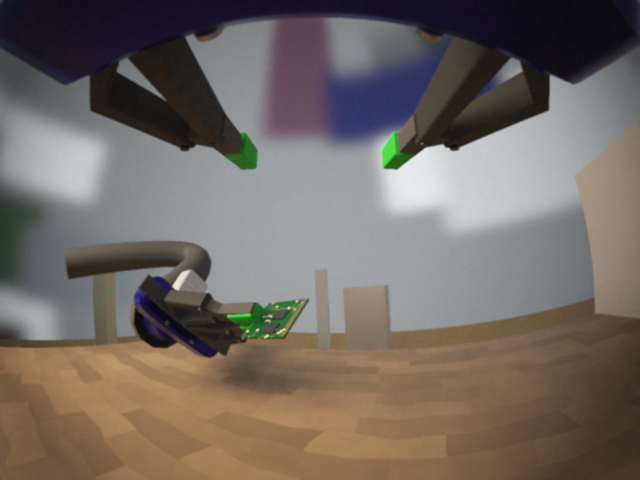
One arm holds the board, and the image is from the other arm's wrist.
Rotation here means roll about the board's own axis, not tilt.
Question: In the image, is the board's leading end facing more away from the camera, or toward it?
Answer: toward
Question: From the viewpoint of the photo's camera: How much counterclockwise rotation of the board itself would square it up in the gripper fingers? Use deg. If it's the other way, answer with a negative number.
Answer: 17.2
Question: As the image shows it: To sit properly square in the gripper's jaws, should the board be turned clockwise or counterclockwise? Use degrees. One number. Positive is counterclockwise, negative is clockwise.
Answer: 17.2
